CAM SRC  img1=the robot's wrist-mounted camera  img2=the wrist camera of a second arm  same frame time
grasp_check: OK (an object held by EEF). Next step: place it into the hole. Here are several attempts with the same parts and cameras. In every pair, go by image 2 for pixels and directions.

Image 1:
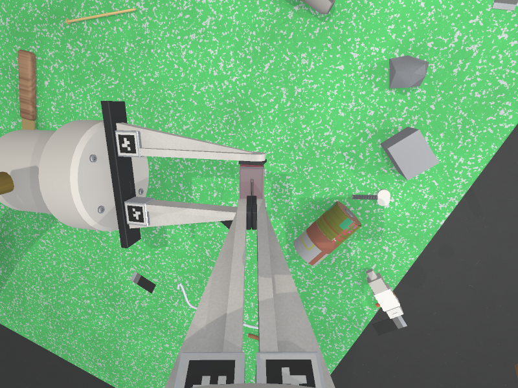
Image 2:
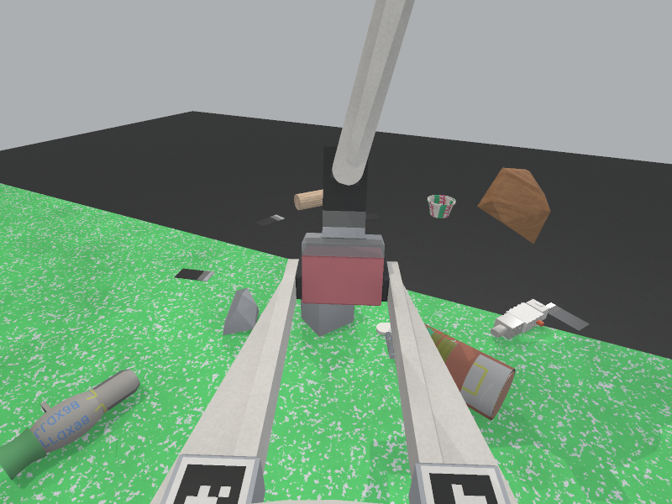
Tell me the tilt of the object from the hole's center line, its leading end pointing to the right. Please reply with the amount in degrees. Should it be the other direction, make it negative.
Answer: 0
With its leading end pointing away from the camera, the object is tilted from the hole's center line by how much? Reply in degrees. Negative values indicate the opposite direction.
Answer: 0
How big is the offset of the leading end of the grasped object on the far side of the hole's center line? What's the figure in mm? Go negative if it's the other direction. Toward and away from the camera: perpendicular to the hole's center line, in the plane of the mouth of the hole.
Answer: 0.0

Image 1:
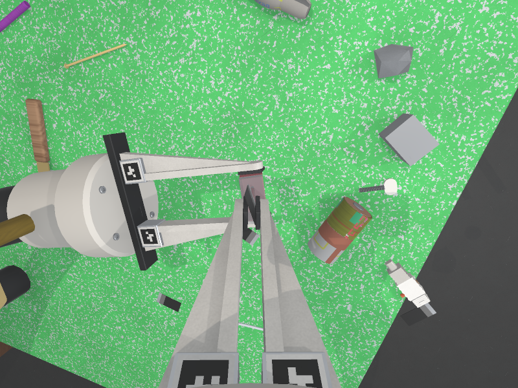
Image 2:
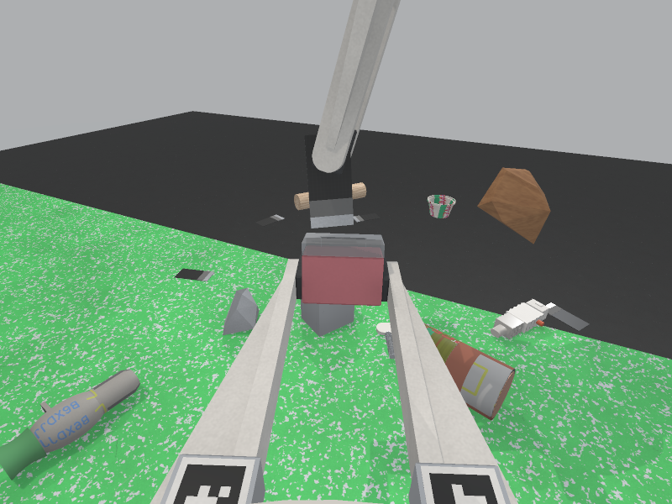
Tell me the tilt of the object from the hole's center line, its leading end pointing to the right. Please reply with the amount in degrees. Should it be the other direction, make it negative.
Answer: 4
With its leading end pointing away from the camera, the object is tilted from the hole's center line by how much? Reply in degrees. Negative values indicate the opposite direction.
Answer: 1
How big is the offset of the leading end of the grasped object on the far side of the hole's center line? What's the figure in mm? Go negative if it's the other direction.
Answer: -0.2

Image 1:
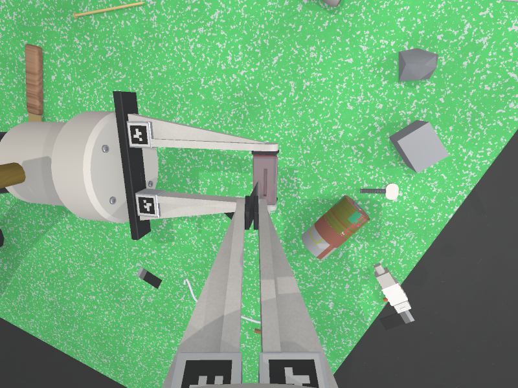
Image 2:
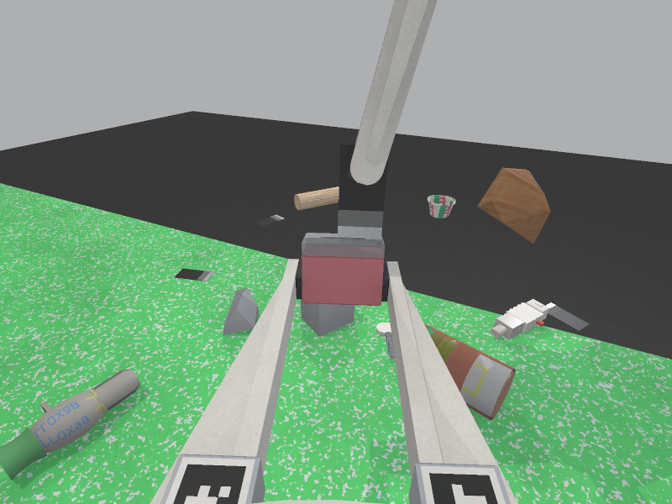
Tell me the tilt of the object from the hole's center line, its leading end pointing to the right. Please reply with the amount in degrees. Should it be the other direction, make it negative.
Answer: -1
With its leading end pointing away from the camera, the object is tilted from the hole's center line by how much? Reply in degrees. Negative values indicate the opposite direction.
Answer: 9
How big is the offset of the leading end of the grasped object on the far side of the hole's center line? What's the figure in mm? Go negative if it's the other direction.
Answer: -3.7

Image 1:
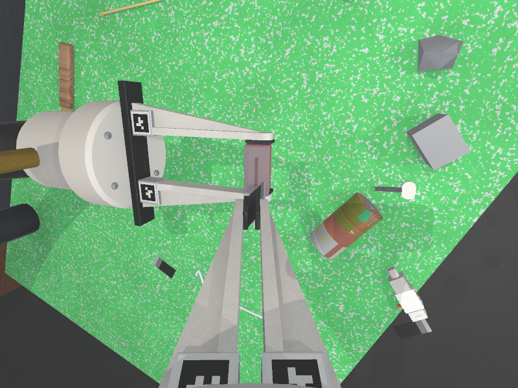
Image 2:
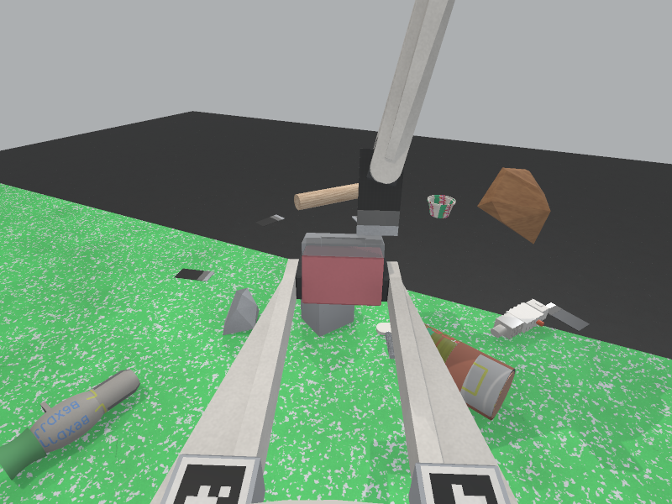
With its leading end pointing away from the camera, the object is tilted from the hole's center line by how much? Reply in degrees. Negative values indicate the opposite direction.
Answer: 10
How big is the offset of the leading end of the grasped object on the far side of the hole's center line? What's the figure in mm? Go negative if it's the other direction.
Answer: 5.9

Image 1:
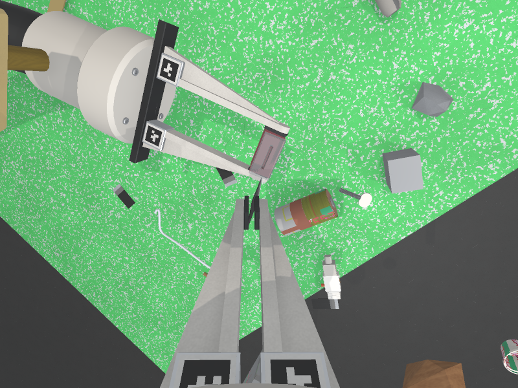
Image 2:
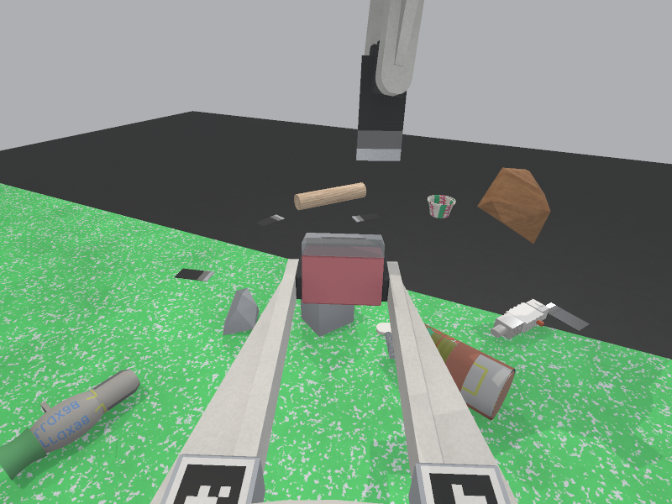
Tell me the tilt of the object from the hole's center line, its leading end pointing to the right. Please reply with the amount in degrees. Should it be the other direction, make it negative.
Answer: -1
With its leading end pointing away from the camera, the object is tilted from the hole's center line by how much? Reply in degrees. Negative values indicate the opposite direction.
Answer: 7
